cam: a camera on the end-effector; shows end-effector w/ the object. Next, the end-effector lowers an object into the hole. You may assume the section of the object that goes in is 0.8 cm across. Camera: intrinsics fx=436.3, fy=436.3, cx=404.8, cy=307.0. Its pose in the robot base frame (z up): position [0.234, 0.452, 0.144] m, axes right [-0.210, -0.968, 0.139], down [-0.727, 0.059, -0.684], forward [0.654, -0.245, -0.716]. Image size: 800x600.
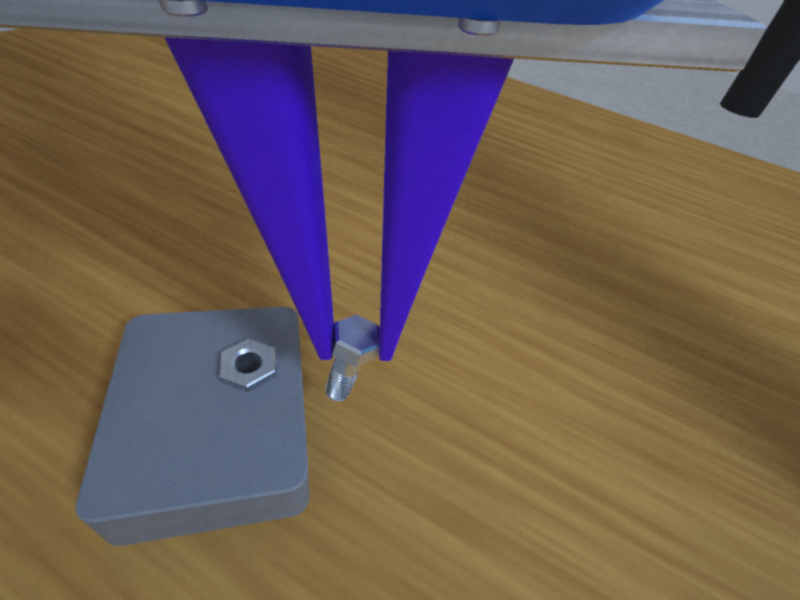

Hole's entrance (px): (247, 360)
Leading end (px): (337, 390)
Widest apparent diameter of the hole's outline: 28 px
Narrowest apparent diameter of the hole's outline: 21 px
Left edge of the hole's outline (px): (233, 362)
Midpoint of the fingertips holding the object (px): (356, 348)
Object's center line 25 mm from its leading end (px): (355, 342)
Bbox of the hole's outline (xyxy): [233, 350, 261, 371]
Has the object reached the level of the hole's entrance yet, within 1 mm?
Yes
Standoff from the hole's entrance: 1 mm
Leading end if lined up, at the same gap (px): (247, 359)
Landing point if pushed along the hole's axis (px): (337, 392)
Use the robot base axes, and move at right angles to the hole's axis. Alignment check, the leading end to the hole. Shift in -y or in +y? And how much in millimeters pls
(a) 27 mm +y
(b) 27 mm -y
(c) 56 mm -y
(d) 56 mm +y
a
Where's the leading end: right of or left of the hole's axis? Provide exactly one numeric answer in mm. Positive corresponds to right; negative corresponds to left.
27
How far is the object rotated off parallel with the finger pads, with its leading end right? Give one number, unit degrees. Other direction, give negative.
-14.0
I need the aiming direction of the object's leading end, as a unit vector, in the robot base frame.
[0.03, 0.16, -0.99]
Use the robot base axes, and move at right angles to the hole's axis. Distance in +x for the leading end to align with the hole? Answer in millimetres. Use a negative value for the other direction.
15
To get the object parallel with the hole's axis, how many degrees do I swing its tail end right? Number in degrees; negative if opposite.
-9.3
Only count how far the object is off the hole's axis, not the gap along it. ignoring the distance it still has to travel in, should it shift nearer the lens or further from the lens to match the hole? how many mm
further from the lens, 16 mm
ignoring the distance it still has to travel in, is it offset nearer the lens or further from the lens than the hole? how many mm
nearer the lens, 16 mm
